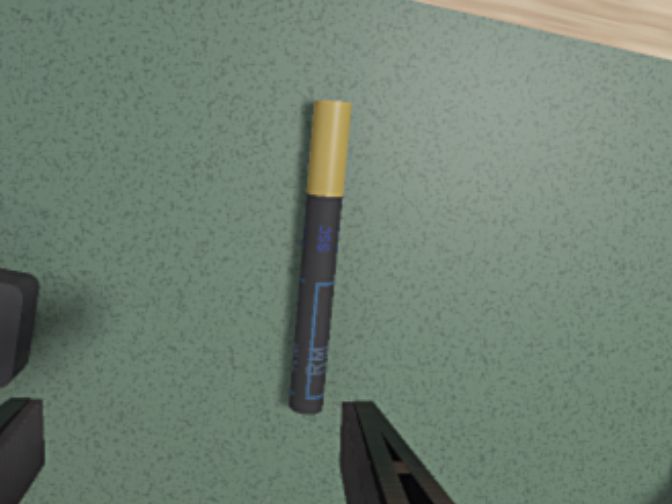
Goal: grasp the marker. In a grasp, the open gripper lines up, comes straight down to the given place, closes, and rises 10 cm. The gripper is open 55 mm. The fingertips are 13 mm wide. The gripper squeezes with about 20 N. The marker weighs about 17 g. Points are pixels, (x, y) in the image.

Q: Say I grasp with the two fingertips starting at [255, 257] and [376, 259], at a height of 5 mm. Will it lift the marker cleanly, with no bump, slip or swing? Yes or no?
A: Yes
